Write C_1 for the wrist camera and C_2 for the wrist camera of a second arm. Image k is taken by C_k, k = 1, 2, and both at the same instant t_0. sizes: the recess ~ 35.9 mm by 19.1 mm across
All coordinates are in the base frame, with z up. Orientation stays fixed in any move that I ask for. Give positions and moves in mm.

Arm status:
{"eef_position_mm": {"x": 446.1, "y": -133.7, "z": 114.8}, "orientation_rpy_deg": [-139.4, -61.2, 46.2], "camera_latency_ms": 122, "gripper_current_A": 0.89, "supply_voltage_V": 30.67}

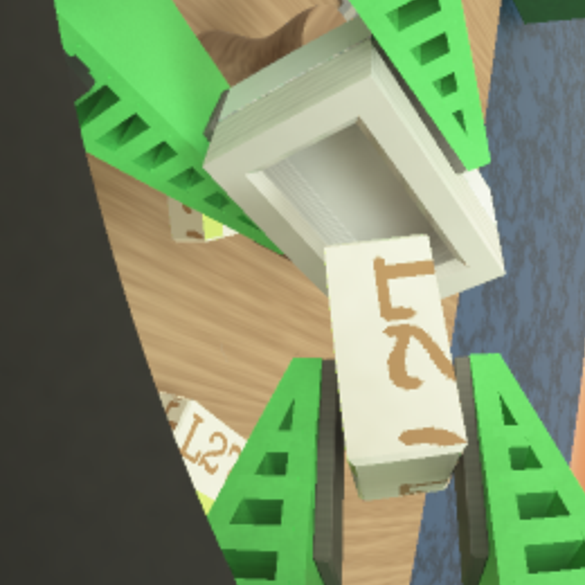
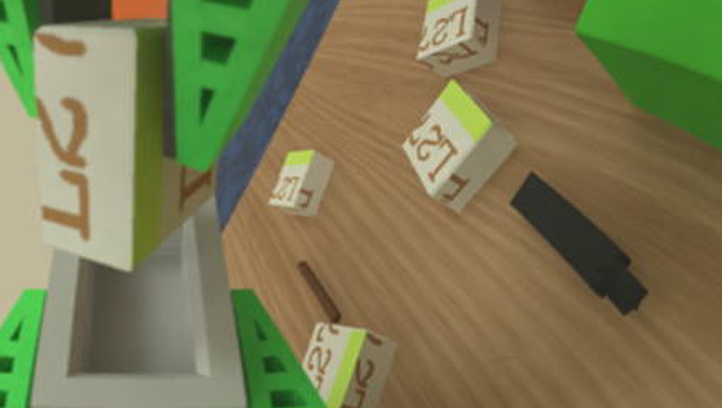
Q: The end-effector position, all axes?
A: {"x": 446.1, "y": -133.7, "z": 114.8}
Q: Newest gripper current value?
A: 0.89 A
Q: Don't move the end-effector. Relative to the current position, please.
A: {"x": 0.0, "y": 0.0, "z": 0.0}
